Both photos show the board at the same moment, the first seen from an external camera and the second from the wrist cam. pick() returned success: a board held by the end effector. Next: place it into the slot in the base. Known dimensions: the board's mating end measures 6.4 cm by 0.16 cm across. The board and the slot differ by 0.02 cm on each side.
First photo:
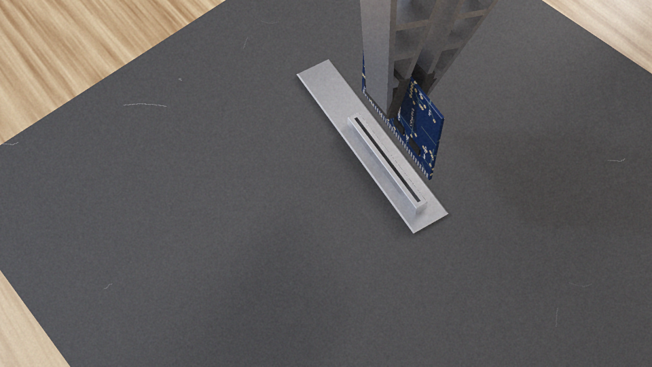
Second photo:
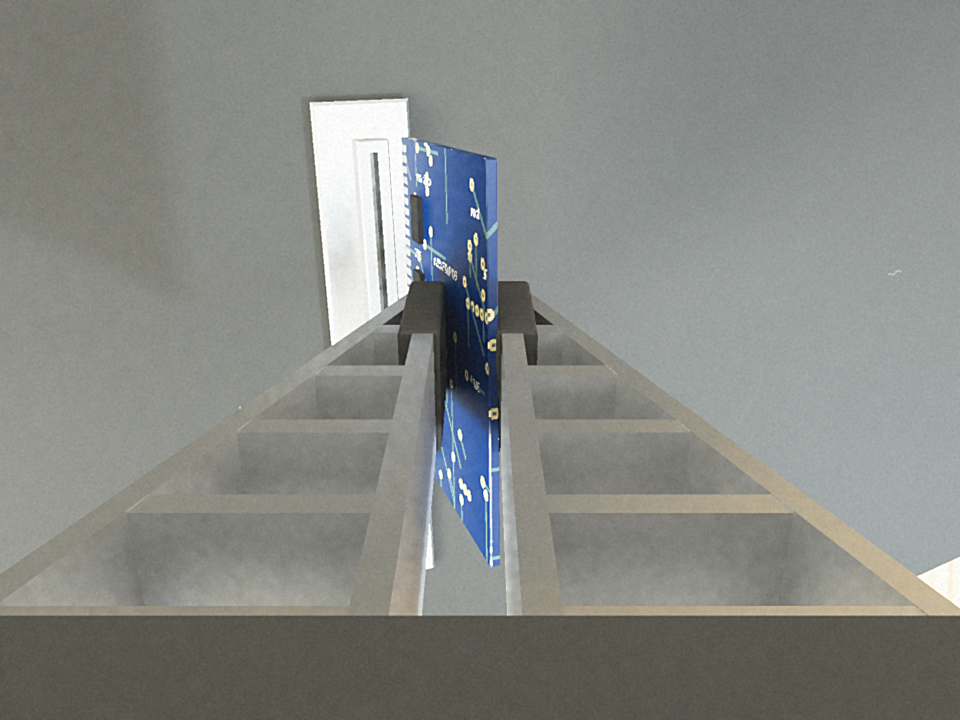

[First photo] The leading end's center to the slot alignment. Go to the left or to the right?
left
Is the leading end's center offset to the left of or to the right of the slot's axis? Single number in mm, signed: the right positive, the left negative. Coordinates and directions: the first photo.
3.4
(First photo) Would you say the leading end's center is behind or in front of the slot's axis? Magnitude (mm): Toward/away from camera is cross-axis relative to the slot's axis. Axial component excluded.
in front, 4.0 mm
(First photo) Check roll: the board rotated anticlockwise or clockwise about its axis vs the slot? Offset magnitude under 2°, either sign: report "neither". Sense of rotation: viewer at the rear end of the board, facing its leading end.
neither
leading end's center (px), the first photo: (395, 133)
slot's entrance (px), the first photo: (386, 158)
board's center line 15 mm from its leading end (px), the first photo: (397, 116)
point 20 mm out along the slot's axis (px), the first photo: (388, 137)
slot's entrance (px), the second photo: (383, 289)
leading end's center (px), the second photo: (411, 297)
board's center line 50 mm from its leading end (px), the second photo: (489, 374)
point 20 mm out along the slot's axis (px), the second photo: (402, 310)
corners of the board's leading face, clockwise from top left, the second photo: (401, 142), (409, 142), (420, 436), (413, 437)
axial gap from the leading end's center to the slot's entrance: 30.6 mm
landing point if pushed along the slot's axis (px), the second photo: (381, 268)
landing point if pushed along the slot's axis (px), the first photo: (391, 164)
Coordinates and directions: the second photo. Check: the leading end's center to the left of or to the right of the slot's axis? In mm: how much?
left, 0.4 mm
